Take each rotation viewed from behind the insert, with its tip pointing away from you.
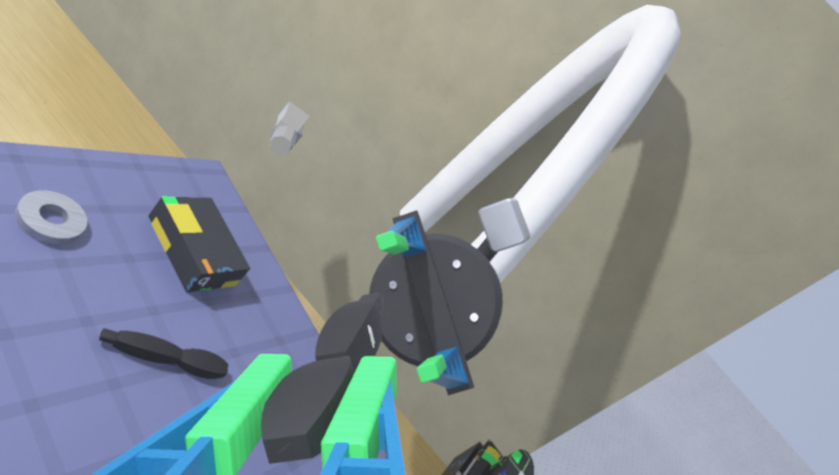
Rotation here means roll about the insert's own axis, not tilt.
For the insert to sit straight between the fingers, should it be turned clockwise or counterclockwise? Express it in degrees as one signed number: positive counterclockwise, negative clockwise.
-10.8
